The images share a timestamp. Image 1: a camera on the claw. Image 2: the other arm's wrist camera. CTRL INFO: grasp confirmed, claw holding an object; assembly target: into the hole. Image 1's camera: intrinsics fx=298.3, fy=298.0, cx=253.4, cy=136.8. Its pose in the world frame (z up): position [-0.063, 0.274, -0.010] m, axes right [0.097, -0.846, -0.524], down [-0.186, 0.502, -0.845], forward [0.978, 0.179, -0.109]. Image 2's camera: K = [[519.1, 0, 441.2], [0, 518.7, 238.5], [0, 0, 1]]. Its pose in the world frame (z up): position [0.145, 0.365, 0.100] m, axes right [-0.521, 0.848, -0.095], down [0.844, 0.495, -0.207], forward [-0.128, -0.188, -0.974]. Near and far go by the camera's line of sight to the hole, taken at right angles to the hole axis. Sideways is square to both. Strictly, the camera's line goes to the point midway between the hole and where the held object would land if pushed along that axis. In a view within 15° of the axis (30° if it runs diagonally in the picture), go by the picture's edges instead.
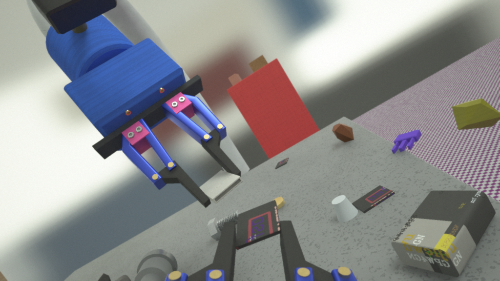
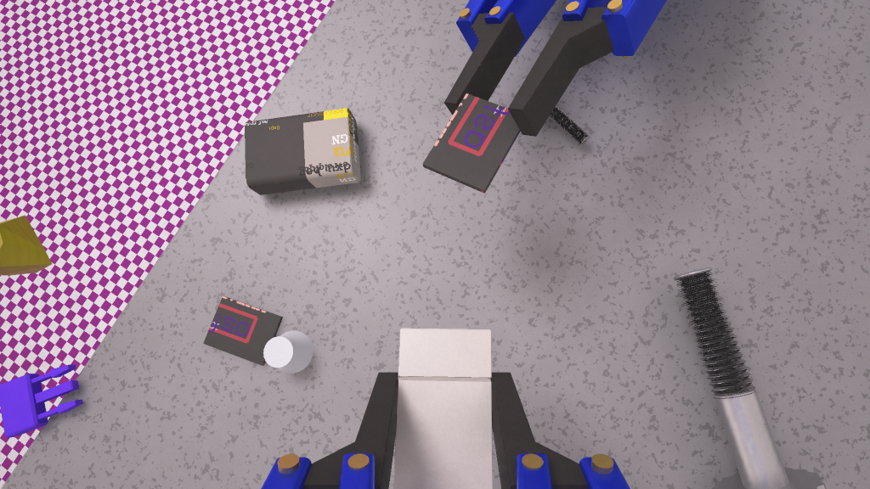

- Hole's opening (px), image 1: (228, 189)
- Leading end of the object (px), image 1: (257, 208)
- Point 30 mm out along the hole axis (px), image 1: (243, 197)
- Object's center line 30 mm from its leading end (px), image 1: (258, 237)
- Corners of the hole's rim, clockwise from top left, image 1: (214, 199), (239, 178), (241, 180), (216, 201)
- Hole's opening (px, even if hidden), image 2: (445, 329)
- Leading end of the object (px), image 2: (452, 178)
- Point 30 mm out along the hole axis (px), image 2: (447, 235)
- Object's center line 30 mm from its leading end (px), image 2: (494, 110)
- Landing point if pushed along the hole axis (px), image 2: (450, 331)
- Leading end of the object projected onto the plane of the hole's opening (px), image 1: (228, 193)
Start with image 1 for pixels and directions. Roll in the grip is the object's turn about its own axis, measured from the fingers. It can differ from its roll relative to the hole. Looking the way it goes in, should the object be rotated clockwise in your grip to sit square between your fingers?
Yes
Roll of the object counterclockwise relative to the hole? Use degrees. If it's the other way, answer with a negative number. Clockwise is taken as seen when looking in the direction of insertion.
-8
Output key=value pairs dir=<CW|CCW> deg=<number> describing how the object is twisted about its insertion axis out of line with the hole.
dir=CW deg=8
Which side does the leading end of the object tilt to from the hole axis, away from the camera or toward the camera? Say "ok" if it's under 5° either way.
Away
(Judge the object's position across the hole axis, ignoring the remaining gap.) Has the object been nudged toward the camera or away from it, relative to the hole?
Away from it
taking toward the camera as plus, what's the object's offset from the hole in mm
-1.6 mm
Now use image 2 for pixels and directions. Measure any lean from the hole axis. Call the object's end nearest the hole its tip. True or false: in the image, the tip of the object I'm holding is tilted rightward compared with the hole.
False
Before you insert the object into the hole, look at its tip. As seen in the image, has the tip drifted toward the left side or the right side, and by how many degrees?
The left side, 28 degrees
